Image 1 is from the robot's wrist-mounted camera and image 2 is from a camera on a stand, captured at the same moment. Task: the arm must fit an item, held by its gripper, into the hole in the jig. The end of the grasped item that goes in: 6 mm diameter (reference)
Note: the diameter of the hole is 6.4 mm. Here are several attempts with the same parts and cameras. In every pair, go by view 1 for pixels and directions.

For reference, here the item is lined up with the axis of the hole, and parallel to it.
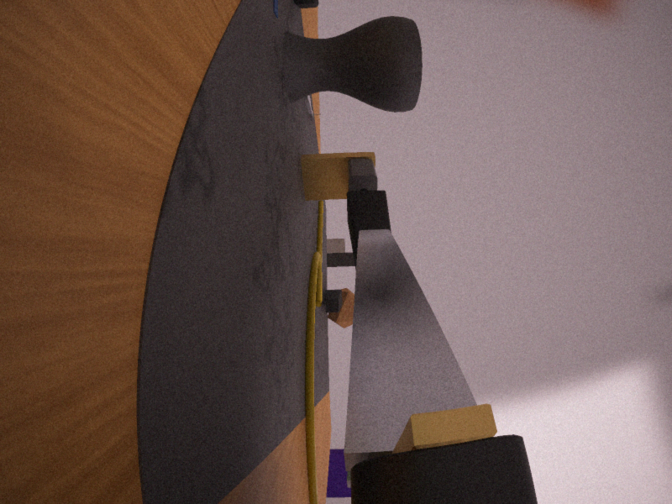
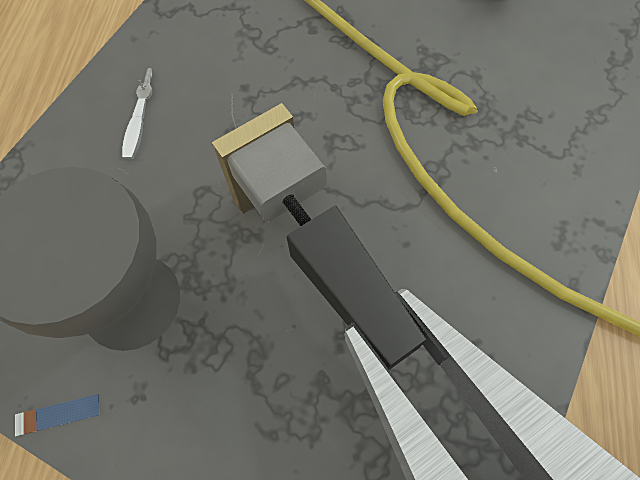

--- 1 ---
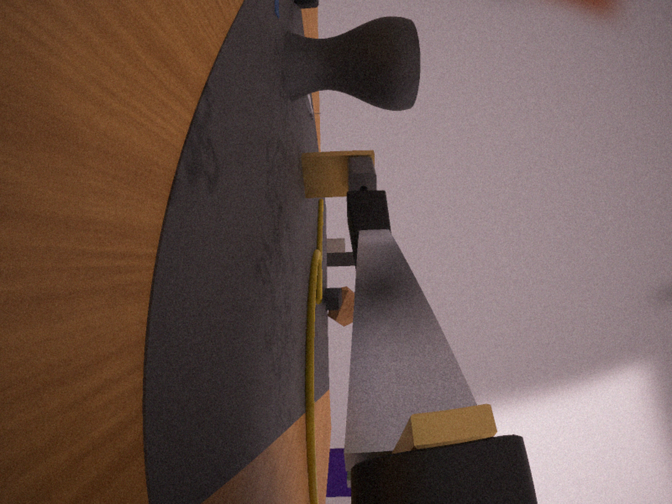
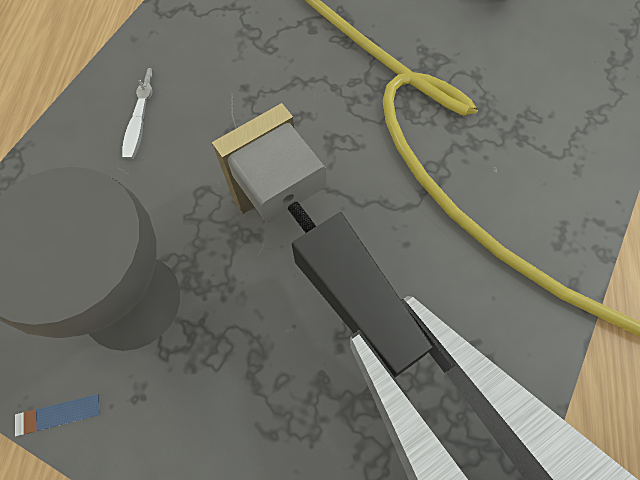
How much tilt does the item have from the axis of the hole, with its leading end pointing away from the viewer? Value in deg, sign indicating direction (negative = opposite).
0

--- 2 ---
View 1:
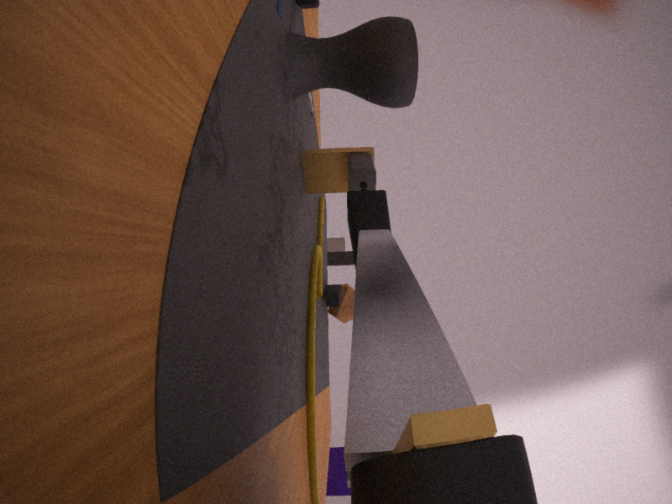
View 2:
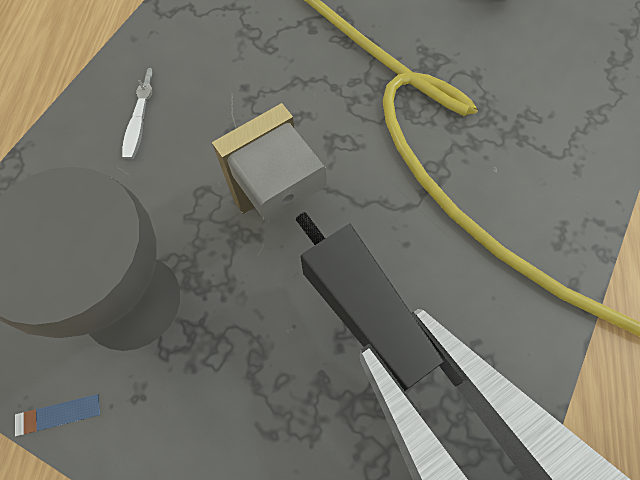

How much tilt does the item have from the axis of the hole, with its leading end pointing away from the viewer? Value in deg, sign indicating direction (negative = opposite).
0

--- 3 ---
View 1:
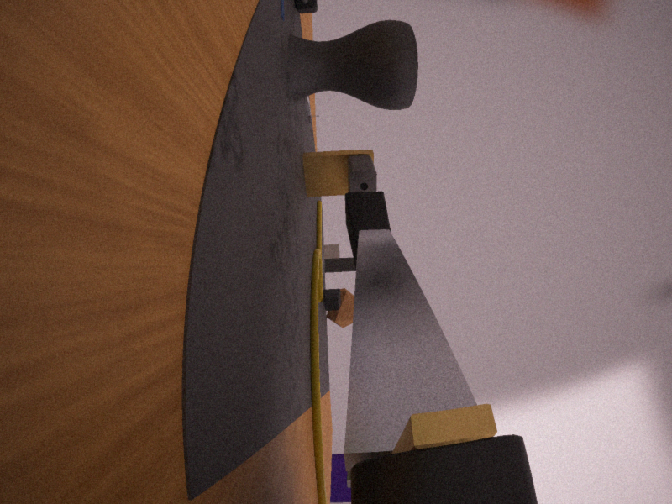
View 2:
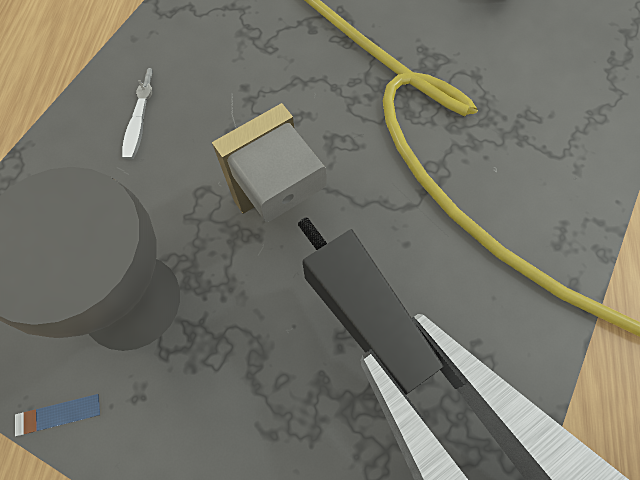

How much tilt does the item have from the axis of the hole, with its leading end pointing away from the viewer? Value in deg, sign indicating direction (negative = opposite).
0

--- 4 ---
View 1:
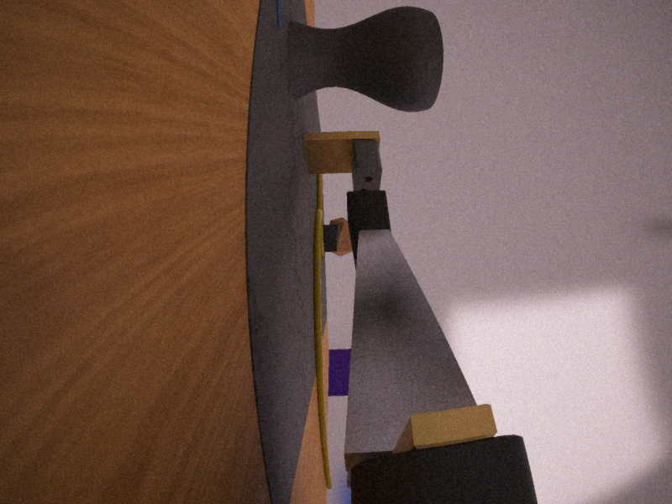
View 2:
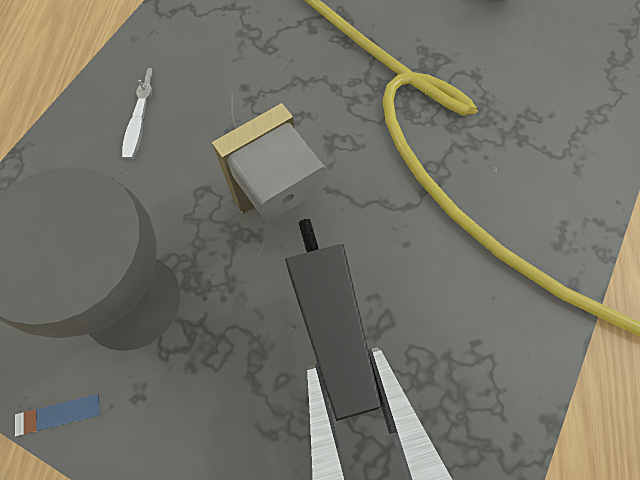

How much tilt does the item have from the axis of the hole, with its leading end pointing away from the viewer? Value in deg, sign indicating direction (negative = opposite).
+20
